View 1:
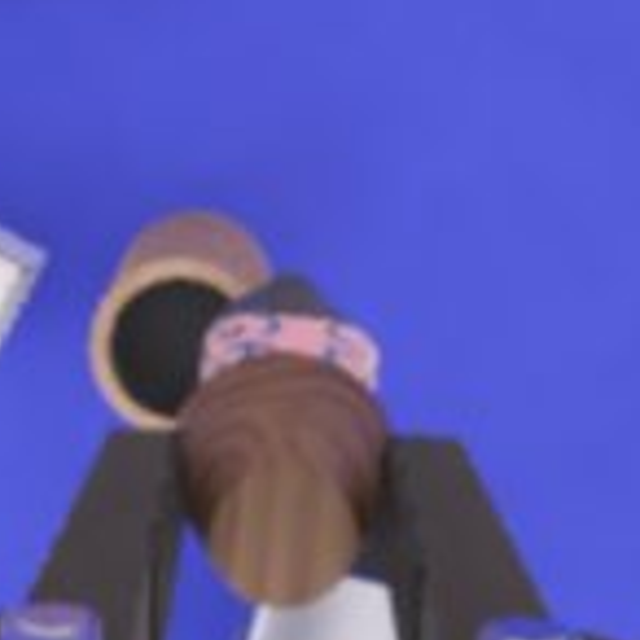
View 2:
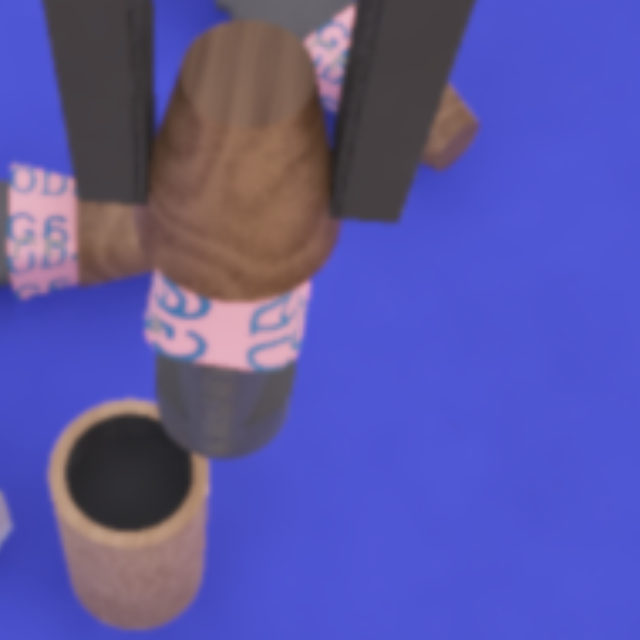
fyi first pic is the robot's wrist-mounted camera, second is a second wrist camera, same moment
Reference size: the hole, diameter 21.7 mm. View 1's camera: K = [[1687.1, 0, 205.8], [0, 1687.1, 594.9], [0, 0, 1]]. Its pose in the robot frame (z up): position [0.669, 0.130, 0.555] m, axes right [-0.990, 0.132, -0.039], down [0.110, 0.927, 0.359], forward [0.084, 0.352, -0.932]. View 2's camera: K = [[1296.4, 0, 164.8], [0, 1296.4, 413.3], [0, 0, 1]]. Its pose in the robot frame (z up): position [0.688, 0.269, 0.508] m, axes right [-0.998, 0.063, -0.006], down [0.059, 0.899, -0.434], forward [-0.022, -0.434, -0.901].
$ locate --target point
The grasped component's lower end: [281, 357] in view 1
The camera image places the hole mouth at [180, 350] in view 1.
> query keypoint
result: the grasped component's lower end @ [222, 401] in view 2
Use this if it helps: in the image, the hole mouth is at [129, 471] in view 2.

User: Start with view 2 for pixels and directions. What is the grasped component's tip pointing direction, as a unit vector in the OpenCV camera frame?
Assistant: [0.01, 0.43, 0.90]
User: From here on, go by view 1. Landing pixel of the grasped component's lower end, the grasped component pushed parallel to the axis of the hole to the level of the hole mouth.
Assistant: [280, 325]
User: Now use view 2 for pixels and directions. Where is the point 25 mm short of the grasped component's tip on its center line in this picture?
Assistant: [229, 319]
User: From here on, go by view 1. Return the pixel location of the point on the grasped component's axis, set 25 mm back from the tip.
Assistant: [281, 404]
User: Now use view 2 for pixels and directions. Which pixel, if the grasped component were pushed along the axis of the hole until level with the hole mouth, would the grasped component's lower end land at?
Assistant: [218, 456]
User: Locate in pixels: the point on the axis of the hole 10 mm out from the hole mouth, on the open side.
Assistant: [127, 446]
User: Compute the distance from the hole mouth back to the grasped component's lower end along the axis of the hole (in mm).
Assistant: 20.7
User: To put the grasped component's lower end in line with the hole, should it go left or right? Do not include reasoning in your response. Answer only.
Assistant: left
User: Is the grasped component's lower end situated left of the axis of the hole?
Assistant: no
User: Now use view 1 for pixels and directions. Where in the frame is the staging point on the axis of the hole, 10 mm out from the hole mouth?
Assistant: [176, 365]
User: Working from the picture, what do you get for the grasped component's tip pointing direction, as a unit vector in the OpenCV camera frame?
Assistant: [0.04, -0.36, 0.93]
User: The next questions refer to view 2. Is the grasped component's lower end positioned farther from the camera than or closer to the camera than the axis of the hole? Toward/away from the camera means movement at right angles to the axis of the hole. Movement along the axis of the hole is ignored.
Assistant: farther
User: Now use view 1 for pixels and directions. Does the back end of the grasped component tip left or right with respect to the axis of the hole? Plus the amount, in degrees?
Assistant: 0 degrees
